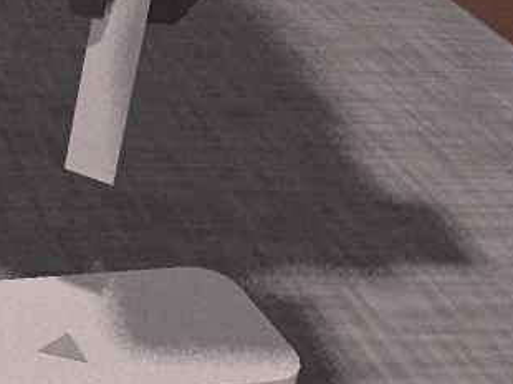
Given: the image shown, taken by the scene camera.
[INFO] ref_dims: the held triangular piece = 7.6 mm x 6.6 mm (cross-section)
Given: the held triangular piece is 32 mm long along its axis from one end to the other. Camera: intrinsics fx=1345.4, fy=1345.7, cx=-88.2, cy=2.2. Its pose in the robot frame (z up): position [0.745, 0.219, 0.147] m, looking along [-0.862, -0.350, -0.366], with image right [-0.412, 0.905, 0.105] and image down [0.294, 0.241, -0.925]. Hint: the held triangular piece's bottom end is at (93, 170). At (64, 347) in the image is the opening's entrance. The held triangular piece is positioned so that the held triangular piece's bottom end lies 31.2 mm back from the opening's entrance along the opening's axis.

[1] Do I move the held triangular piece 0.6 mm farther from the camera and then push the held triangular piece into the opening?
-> No. That move goes the wrong way. Twist the held triangular piece 13.3 degrees counterclockwise, as seen from its top. Move the held triangular piece 0.6 mm closer to the camera. Then guide it straight in.

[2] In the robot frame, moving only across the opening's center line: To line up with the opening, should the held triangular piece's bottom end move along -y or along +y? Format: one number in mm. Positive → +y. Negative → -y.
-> 0.4

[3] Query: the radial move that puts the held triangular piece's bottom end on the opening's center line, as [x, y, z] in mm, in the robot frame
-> [0.6, 0.4, 0.0]

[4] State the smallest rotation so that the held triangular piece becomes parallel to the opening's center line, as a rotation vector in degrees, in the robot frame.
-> [1, -2, 0]

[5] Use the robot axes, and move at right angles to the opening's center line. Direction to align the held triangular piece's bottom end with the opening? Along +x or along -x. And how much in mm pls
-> +x, 0.6 mm

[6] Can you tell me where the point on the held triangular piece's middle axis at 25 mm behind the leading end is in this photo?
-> (123, 18)

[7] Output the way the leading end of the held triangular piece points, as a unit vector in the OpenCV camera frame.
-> [-0.11, 0.91, 0.40]

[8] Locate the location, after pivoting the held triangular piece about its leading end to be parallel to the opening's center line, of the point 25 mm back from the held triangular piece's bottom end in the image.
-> (120, 15)

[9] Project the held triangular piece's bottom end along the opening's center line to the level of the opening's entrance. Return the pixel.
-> (63, 344)
